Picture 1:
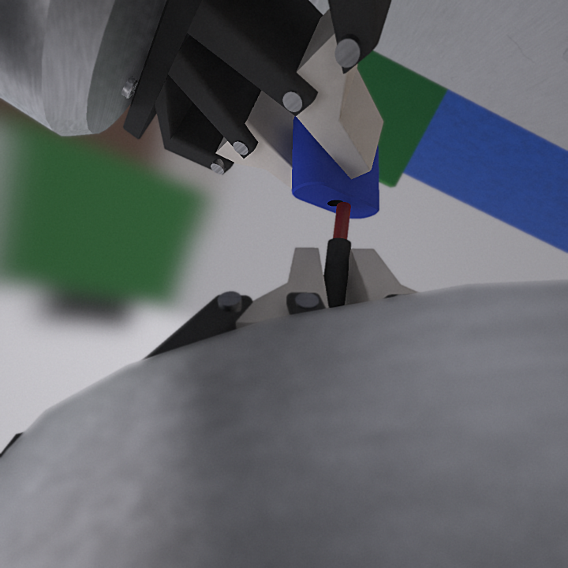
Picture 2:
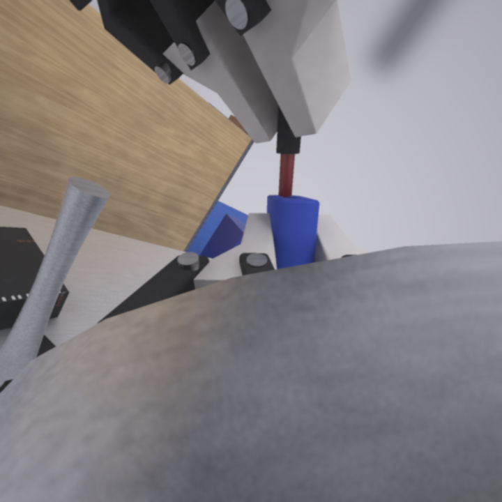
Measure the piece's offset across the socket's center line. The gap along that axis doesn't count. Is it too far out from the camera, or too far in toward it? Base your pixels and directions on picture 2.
Too far out from the camera, 2.1 mm.

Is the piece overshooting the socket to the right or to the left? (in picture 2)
left

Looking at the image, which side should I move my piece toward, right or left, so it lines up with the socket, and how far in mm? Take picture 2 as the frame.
Right, 1.8 mm

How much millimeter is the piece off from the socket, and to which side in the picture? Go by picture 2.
1.8 mm to the left

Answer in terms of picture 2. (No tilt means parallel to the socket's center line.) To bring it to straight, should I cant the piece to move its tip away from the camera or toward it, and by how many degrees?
Tip toward the camera, 11°

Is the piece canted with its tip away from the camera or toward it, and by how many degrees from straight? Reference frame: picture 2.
Tip away from the camera, 11°
